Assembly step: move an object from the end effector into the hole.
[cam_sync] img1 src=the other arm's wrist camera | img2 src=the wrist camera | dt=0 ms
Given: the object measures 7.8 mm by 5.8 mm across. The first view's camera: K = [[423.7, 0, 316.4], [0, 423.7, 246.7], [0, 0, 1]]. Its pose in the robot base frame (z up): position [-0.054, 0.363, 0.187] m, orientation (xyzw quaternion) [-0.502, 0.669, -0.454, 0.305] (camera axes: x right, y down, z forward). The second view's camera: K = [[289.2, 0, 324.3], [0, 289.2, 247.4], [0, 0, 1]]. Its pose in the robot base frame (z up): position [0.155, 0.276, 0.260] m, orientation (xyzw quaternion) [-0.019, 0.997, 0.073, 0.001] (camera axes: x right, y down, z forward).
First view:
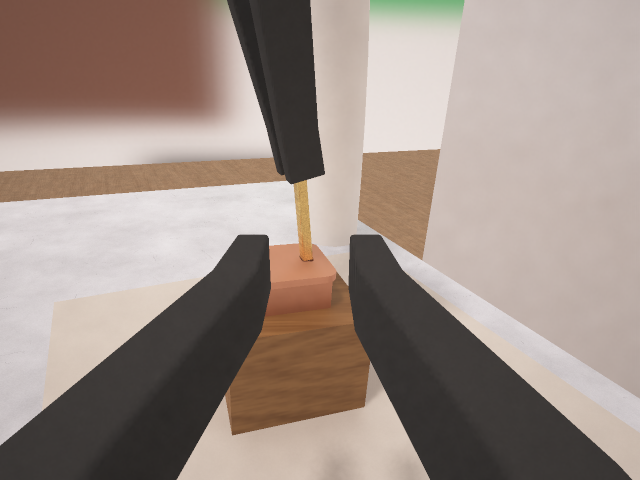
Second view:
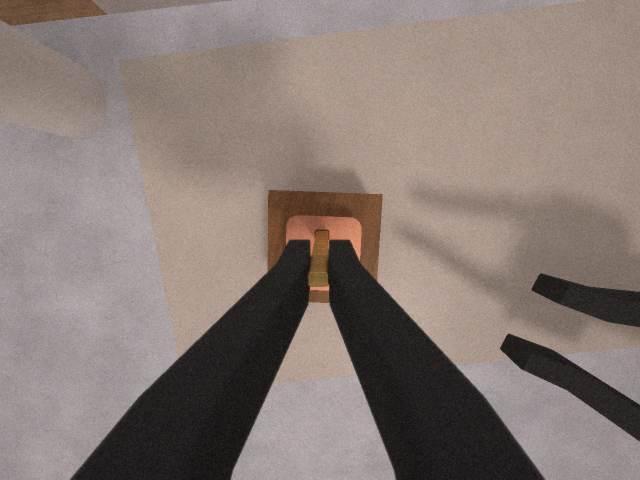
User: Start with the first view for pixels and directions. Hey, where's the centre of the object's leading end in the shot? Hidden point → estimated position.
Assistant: (306, 257)

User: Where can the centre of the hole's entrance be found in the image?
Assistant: (306, 258)

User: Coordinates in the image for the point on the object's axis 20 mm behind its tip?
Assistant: (303, 225)

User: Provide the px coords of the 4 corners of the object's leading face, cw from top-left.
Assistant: (299, 255), (308, 253), (313, 259), (303, 261)

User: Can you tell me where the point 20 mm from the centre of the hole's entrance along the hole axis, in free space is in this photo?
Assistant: (307, 225)

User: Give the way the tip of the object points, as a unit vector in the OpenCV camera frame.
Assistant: [0.06, 0.90, 0.43]

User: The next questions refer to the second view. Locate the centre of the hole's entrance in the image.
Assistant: (321, 235)

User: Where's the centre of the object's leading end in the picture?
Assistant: (322, 235)

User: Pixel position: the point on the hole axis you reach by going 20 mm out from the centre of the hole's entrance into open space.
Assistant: (321, 239)

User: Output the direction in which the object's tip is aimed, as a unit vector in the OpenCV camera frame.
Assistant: [0.01, -0.26, 0.97]

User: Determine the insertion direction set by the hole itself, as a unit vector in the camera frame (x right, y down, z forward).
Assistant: [0.01, -0.14, 0.99]

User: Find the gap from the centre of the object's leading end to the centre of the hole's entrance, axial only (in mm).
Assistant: 0.5

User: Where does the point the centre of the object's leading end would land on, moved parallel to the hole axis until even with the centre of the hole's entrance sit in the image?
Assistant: (322, 235)

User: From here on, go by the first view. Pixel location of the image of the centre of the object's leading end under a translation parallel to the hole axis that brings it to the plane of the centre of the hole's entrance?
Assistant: (306, 258)
